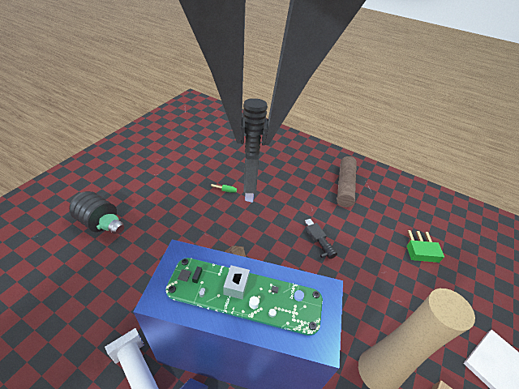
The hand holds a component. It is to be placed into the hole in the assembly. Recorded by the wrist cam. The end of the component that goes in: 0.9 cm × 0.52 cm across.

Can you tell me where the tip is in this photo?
[249, 197]
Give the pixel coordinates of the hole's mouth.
[236, 278]
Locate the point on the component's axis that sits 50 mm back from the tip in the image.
[254, 125]
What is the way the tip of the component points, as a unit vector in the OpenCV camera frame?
[-0.07, 0.79, 0.61]
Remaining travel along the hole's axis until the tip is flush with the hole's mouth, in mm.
63 mm
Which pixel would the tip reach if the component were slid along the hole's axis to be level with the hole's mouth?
[244, 254]
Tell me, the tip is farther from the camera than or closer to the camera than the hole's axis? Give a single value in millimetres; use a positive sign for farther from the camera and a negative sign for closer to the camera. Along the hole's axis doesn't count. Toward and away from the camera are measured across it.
21
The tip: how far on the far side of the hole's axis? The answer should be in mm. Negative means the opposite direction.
21
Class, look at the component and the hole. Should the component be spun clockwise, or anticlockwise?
clockwise
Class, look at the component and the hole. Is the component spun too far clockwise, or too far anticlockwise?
anticlockwise
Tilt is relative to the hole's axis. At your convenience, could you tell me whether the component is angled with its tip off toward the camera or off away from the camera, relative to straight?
Toward
